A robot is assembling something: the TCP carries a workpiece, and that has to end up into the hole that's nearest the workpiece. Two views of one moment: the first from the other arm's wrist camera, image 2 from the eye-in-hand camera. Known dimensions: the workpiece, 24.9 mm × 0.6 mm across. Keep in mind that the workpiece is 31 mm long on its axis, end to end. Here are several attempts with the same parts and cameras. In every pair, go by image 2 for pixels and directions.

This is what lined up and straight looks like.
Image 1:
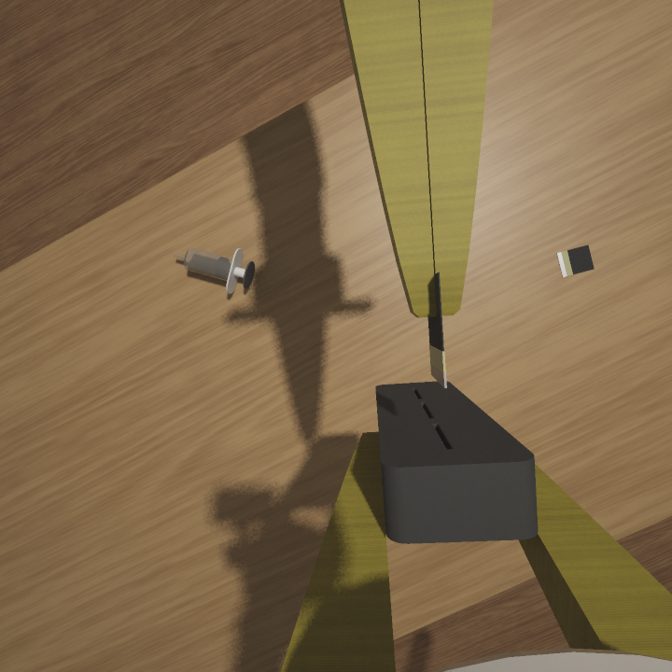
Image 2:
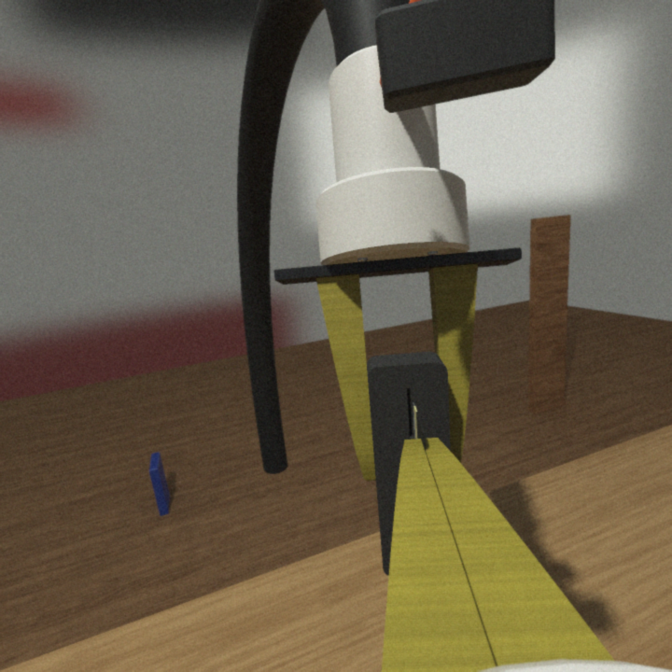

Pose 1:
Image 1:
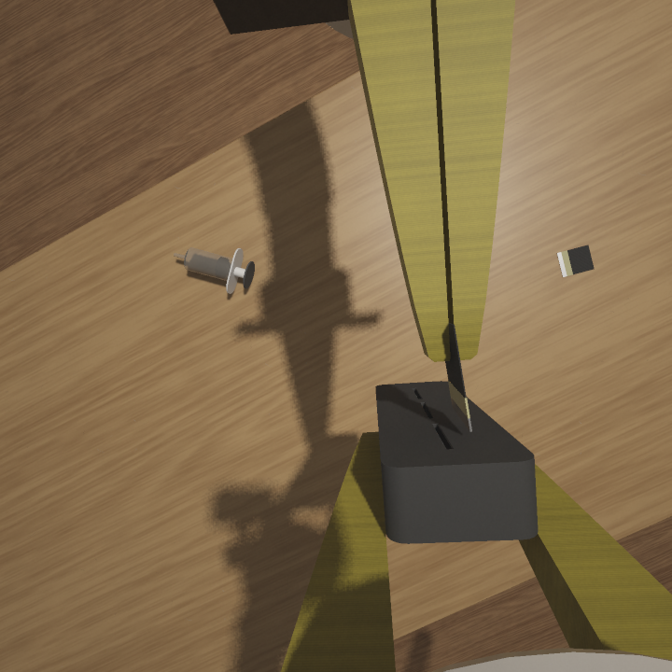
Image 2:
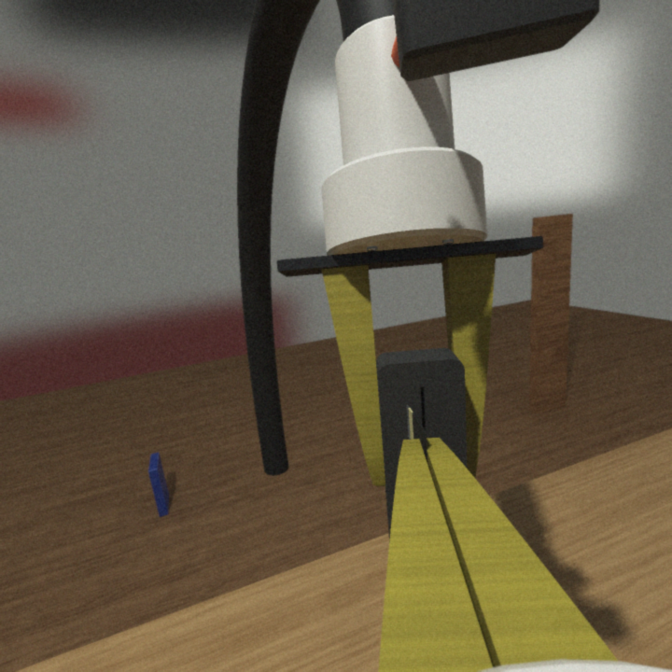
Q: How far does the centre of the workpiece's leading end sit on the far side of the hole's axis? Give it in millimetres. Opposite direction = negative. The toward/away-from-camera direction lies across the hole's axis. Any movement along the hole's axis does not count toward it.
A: 4.4
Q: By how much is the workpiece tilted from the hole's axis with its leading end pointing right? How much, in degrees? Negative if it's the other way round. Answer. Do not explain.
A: -7
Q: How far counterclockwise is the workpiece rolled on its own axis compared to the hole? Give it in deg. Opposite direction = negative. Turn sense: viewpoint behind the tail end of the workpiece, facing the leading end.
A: 0
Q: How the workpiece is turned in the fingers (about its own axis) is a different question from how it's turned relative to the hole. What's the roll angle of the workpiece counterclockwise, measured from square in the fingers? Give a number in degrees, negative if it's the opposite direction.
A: 0
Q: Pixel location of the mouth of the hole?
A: (423, 413)
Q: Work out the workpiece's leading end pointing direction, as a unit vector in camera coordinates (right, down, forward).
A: [-0.07, -0.18, 0.98]
